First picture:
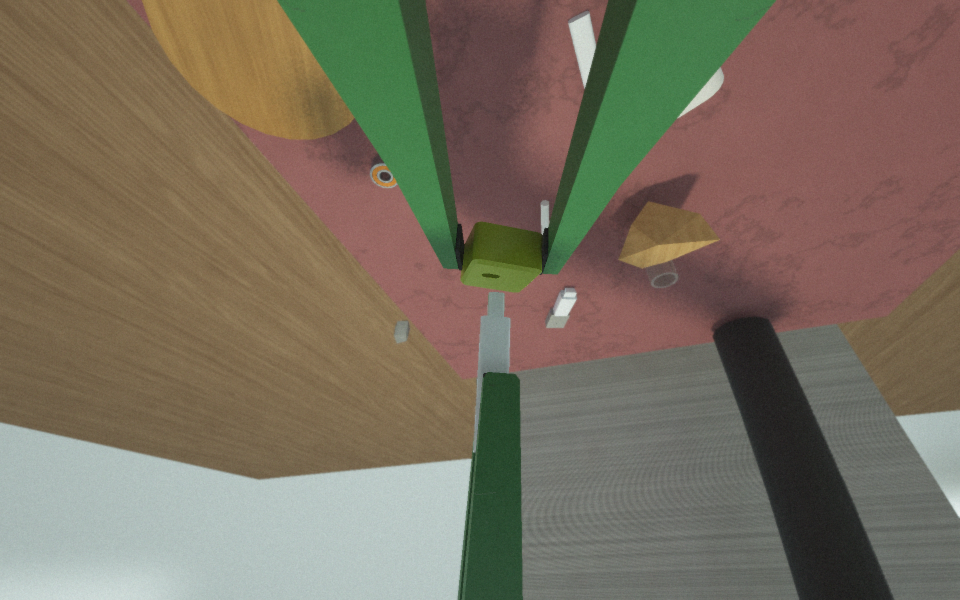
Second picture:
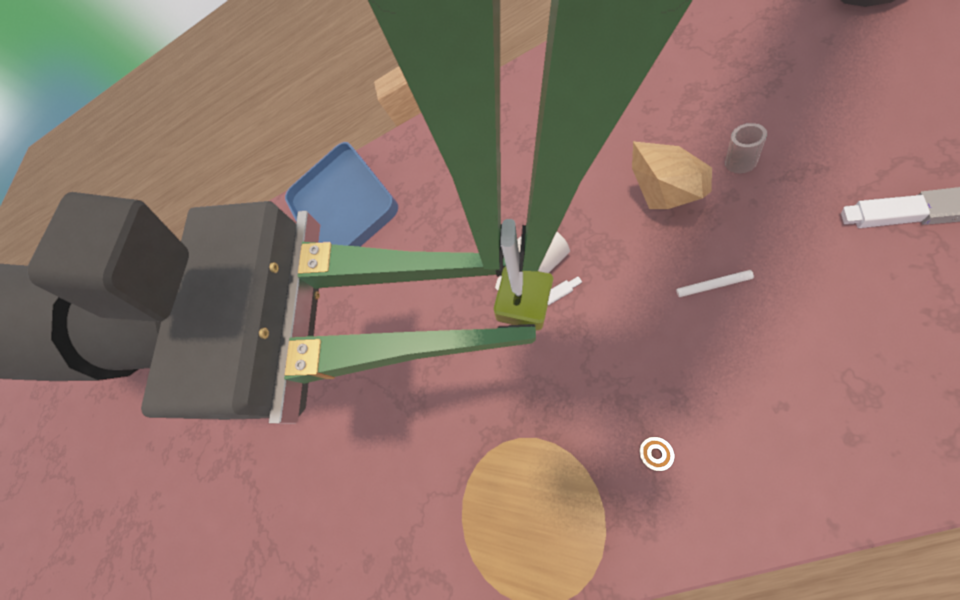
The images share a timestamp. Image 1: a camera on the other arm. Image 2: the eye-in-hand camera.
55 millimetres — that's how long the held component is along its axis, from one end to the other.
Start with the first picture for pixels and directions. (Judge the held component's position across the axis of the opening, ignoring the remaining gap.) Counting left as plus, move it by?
3 mm
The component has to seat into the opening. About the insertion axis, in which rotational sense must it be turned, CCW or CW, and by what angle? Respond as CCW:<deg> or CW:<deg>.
CW:10
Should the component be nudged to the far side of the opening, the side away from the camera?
No
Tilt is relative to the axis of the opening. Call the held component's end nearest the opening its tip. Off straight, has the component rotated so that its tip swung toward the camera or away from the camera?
Away from the camera
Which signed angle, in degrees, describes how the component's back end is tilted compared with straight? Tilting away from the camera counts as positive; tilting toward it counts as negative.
-3°
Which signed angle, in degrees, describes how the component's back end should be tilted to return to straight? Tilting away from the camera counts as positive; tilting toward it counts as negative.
+3°
